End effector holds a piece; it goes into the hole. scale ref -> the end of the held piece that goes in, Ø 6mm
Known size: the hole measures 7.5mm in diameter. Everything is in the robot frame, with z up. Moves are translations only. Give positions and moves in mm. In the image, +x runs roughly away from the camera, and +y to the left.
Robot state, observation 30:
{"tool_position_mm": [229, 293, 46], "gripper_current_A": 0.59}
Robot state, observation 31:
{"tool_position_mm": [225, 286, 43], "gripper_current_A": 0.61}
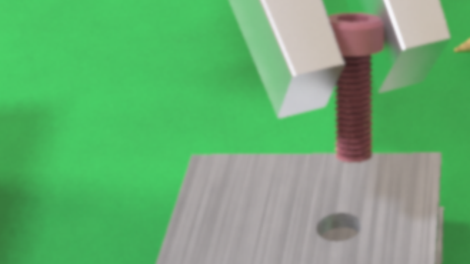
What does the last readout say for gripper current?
0.61 A
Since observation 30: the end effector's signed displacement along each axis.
[-4, -7, -3]
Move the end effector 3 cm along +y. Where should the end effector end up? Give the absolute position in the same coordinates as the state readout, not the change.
[225, 316, 43]
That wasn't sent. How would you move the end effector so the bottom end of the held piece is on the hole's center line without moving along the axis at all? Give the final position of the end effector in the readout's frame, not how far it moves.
[225, 290, 43]
